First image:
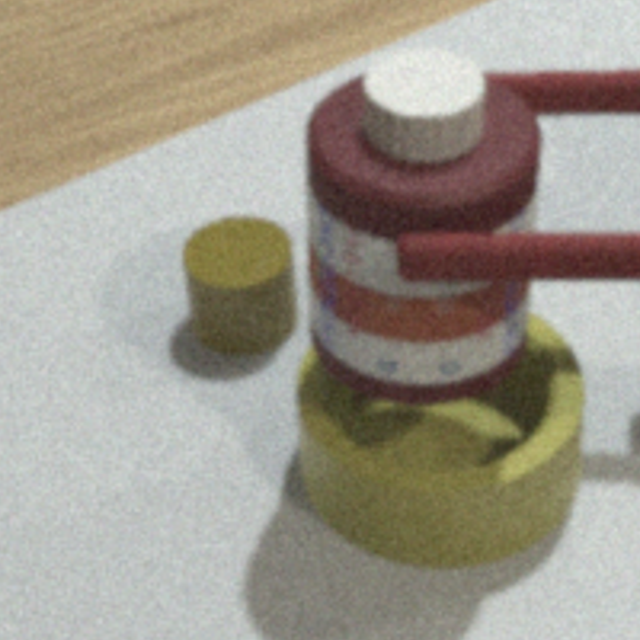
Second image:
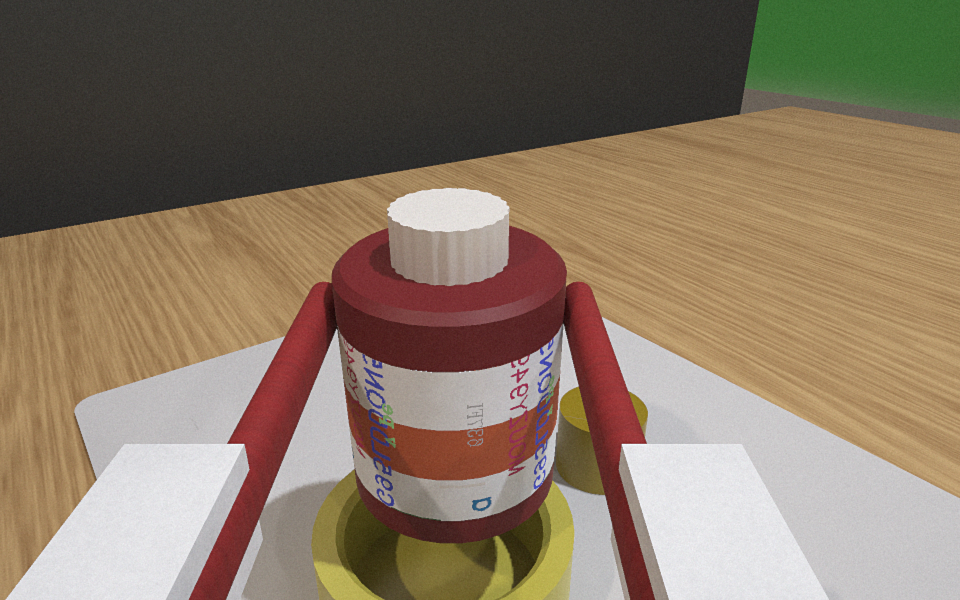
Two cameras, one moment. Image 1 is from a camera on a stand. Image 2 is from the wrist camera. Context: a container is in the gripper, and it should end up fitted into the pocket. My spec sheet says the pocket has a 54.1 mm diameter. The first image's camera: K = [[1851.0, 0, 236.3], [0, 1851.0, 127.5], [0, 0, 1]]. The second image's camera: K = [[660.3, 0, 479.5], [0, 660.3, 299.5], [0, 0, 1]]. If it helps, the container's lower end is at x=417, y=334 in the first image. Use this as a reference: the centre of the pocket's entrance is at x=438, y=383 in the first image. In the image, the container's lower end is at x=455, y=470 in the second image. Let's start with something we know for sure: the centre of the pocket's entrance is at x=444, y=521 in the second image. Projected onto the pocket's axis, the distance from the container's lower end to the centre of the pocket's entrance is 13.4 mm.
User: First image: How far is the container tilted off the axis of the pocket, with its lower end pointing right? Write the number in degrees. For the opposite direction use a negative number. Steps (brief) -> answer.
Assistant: Lower end at x=417, y=334
50 mm back along its center line: x=422, y=171
If it were straight, that would be at x=412, y=171
The difference has a component of 9.7 px right
At about 4.45 px/mm, that's 9.7 / 4.45 = 2.2 mm
Its top leans asin(2.2 / 50) = 3° that way, so its lower end points left
So: -3
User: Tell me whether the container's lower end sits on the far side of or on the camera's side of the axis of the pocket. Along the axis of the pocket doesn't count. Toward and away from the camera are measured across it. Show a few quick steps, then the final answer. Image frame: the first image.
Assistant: The first image: lower end at x=417, y=334, pocket at x=438, y=383
The second image: lower end at x=455, y=470, pocket at x=444, y=521
Let g be the gap along the axis, d the offset away from the first image's camera, and s the offset to the right in the first image
s ≈ -4.8 mm
In the first image it looks 11.8 mm out along the axis: 0.72 g + 0.7 d + 0.01 s = 11.8
In the second image it looks 3.4 mm across the axis (right is positive): 1.0 d - 0.05 s = 3.4
Solving: g = 13.4 mm, d = 3.2 mm
So: far side
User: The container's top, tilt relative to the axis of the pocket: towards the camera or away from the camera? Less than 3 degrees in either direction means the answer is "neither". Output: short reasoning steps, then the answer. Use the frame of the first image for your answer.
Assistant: Lower end at x=417, y=334
50 mm back along its center line: x=422, y=171
If it were straight, that would be at x=412, y=171
The difference has a component of 0.3 px towards the camera
At about 2.71 px/mm, that's 0.3 / 2.71 = 0.1 mm
Its top leans asin(0.1 / 50) = 0° that way
So: neither
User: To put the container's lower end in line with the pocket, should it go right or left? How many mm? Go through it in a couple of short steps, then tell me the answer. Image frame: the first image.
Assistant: Lower end at x=417, y=334, pocket at x=438, y=383
Gap along the axis ≈ 13.4 mm
Pushed straight in, it lands at x=418, y=375
Its miss has a component of 19.6 px left
Scale that way ≈ 4.09 px/mm
Offset = 19.6 / 4.09 = 4.8 mm
So: 4.8 mm right
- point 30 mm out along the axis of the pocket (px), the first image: x=436, y=291
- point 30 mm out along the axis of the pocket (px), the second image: x=441, y=432
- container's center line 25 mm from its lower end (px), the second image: x=453, y=395
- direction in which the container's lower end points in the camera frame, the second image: [0.00, 0.88, 0.48]
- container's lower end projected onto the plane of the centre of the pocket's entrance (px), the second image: x=455, y=508
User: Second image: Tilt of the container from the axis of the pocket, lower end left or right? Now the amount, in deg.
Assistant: 0 degrees
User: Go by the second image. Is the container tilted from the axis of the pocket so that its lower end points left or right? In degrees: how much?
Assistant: 0 degrees
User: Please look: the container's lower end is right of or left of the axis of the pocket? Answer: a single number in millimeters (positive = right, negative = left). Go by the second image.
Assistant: 3.4
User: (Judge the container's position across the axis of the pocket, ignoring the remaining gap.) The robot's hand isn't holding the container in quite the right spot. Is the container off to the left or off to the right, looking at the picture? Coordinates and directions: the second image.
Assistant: It's off to the right.
